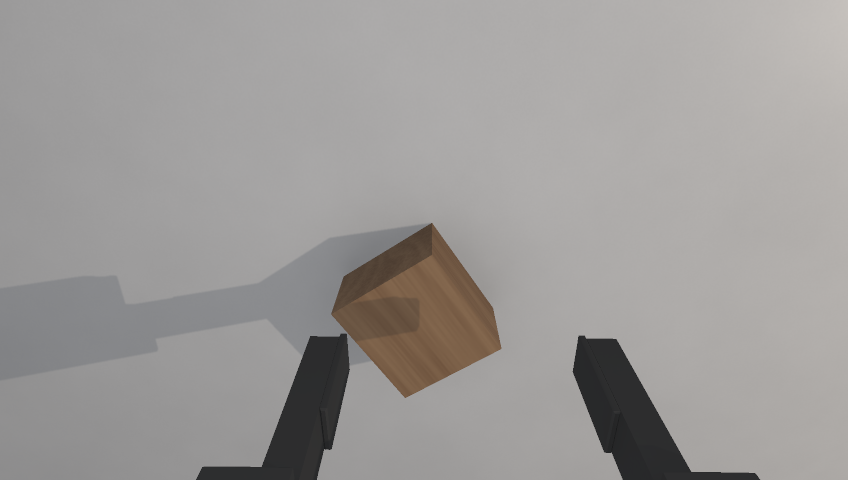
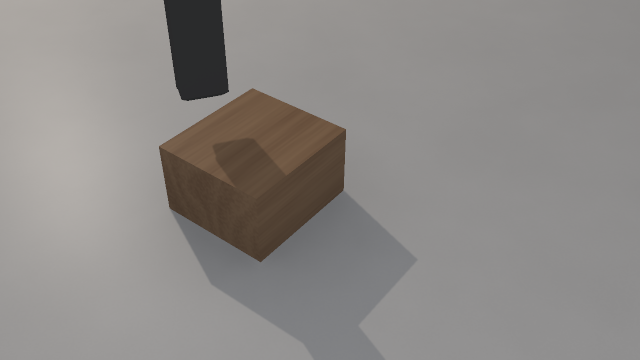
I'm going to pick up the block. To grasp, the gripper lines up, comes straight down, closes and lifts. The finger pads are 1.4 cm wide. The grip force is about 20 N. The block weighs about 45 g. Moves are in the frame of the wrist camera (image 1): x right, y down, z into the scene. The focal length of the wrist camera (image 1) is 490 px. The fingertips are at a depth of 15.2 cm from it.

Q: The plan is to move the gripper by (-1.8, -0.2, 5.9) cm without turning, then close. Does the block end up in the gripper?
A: No

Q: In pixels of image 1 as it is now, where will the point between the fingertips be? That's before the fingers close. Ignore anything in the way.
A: (409, 315)

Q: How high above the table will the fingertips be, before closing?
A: 1.5 cm

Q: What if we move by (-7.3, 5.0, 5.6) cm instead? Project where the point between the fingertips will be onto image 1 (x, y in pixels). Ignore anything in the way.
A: (279, 439)

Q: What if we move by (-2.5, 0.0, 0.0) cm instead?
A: (381, 352)
